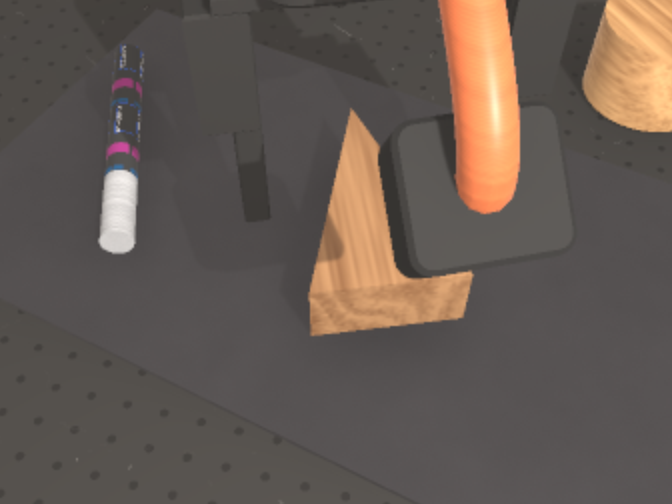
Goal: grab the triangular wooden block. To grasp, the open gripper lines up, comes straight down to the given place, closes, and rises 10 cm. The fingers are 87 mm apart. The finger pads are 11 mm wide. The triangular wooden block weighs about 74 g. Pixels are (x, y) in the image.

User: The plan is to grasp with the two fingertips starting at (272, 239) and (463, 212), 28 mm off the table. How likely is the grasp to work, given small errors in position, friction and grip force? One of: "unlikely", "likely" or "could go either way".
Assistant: could go either way
